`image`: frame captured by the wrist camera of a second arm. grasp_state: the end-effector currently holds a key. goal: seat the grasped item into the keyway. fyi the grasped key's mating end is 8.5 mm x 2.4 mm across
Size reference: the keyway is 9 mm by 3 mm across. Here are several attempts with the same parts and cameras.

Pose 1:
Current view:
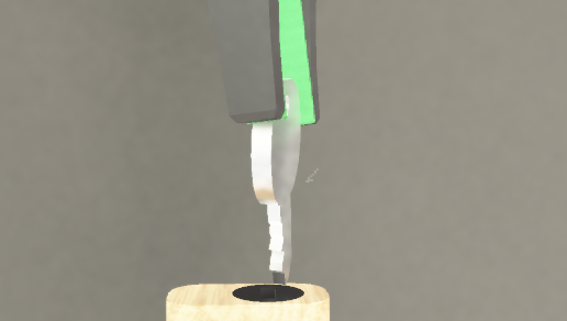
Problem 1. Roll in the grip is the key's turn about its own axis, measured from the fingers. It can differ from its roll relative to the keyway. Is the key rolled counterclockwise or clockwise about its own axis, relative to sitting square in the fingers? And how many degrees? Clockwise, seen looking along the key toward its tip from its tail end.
1 degree counterclockwise

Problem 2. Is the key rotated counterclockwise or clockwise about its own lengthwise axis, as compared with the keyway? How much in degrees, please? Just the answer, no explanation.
17 degrees clockwise

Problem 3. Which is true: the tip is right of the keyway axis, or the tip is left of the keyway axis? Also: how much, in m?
0.003 m right
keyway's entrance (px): (268, 292)

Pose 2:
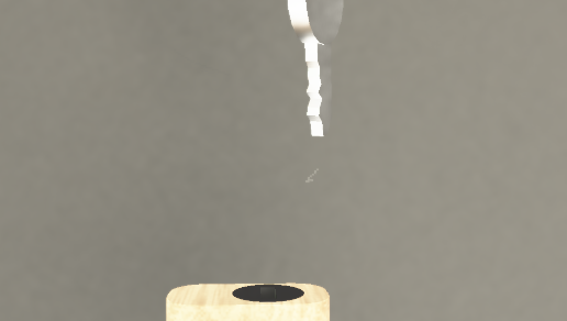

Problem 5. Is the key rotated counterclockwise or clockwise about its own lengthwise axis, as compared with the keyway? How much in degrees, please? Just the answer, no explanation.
26 degrees clockwise

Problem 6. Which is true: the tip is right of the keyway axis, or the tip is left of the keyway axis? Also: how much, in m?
0.011 m right
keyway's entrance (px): (268, 292)

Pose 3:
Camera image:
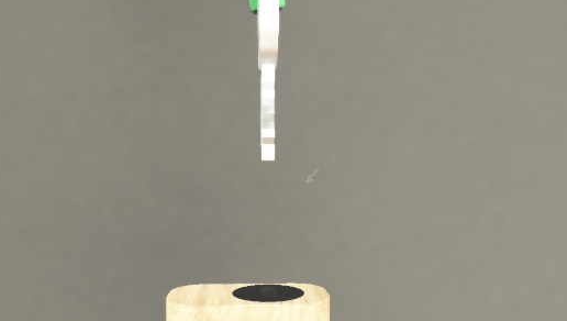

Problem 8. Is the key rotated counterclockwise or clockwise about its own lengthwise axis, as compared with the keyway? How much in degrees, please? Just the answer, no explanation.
0 degrees

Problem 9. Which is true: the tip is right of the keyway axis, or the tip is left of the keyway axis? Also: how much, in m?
0.000 m
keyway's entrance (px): (268, 292)

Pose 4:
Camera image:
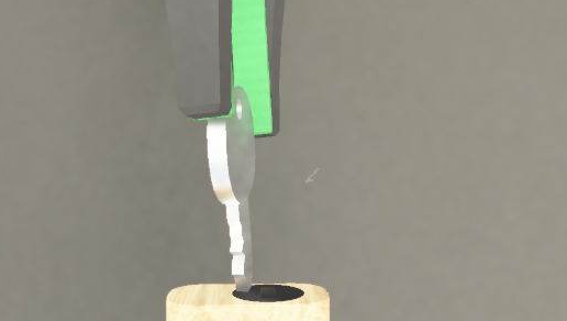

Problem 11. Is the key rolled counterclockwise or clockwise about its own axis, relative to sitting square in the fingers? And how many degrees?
6 degrees counterclockwise

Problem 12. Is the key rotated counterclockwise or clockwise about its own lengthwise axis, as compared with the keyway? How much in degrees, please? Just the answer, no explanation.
13 degrees clockwise

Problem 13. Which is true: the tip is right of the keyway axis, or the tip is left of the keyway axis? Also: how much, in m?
0.005 m left
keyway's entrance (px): (268, 292)

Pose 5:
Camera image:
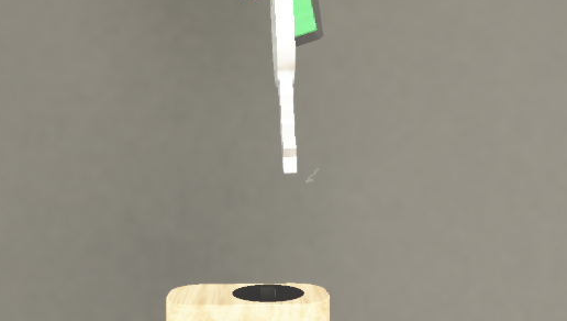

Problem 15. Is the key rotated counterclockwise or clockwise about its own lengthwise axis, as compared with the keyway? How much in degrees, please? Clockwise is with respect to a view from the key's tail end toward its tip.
1 degree clockwise

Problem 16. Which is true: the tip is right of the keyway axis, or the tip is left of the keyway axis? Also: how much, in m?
0.005 m right
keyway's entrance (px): (268, 292)

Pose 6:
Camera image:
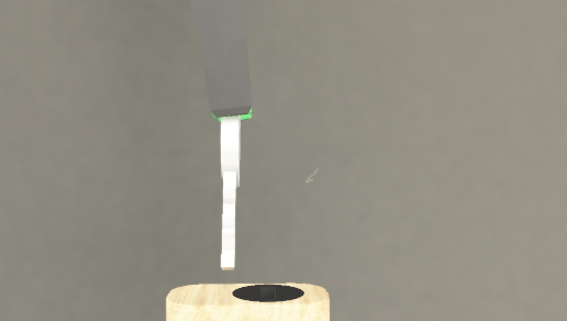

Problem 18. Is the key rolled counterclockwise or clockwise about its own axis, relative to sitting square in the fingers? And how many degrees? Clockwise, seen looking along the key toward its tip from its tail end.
0 degrees

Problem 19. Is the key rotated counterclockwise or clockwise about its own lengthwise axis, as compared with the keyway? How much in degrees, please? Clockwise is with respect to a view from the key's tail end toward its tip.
0 degrees

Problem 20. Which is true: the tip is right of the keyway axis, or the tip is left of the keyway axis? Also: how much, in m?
0.008 m left
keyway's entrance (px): (268, 292)

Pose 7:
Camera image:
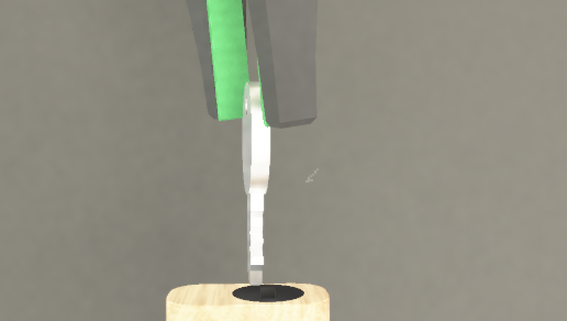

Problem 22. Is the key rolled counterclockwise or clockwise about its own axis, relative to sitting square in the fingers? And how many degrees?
21 degrees clockwise

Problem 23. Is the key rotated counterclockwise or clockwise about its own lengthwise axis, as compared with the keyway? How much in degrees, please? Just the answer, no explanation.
5 degrees counterclockwise

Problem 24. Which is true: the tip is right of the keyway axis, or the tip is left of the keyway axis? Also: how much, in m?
0.003 m left
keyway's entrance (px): (268, 292)

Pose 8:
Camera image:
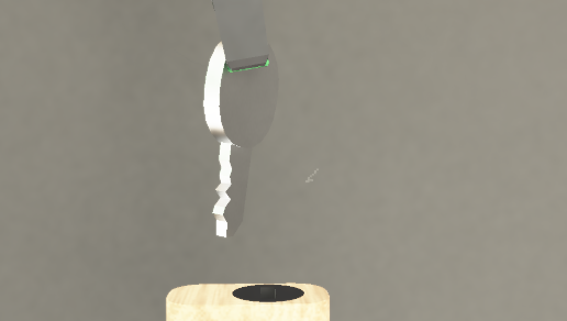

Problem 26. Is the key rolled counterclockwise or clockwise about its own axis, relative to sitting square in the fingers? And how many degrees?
31 degrees clockwise

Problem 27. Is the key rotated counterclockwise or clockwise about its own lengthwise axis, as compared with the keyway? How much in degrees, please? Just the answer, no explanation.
31 degrees clockwise

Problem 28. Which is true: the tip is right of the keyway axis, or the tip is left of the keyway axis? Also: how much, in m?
0.009 m left
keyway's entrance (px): (268, 292)
